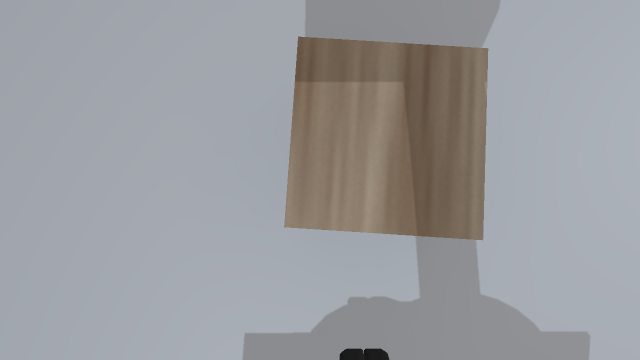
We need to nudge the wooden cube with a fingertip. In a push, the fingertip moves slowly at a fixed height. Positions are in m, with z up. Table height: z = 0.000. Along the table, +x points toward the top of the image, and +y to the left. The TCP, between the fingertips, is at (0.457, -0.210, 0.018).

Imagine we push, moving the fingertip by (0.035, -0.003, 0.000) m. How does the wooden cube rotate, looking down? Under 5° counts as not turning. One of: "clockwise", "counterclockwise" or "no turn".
no turn
